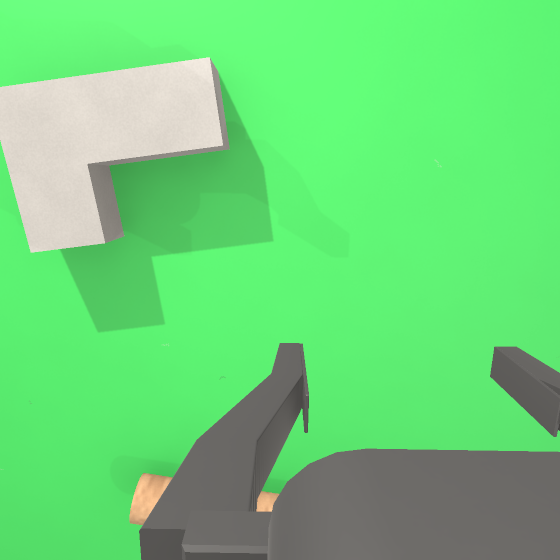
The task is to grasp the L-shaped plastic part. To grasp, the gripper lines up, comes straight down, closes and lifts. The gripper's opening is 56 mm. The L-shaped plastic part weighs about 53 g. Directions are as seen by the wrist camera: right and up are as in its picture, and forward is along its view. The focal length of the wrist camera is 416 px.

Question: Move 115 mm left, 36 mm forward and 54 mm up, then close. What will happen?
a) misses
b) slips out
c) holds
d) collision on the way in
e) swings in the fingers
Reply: c
